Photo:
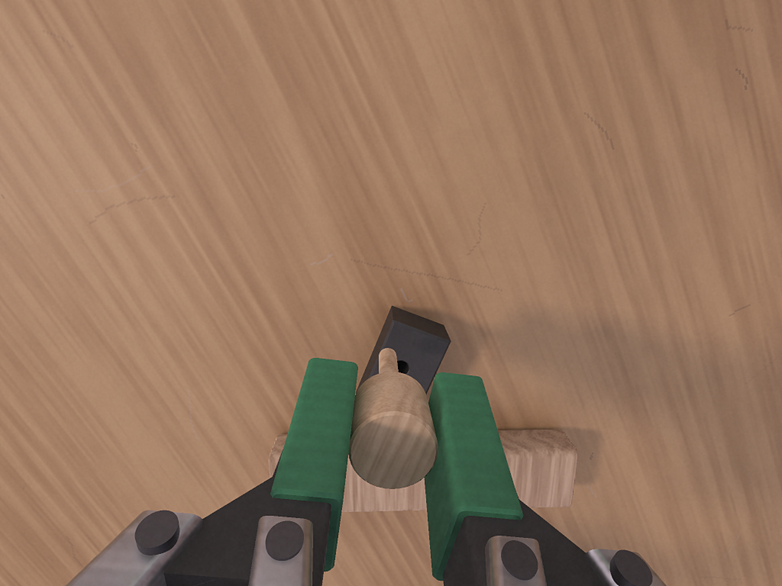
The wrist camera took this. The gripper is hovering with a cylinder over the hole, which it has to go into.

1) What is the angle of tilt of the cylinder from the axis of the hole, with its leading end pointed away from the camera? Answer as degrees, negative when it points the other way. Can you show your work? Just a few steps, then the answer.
If it were straight, the cylinder would be seen about 24° from end-on
It's seen about 24° from end-on
Its rear end leans 24 - 24 = 0°
Answer: 0
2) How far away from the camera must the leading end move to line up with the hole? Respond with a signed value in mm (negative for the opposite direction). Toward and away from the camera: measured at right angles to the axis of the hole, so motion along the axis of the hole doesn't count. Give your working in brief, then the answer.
Leading end at (387, 356), hole at (400, 368)
Gap along the axis ≈ 11.5 mm
Pushed straight in, it lands at (387, 341)
Its miss has a component of 28.9 px towards the camera
Scale that way ≈ 2.95 px/mm
Offset = 28.9 / 2.95 = 9.8 mm
Answer: 9.8
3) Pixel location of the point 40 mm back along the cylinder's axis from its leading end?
(393, 443)
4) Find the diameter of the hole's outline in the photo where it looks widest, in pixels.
17 px
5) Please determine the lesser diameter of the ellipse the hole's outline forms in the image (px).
15 px
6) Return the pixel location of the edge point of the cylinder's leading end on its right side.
(396, 355)
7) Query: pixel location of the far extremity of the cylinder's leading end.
(388, 364)
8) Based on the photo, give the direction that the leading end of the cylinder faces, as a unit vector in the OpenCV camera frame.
[-0.03, -0.26, 0.97]
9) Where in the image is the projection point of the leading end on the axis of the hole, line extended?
(402, 386)
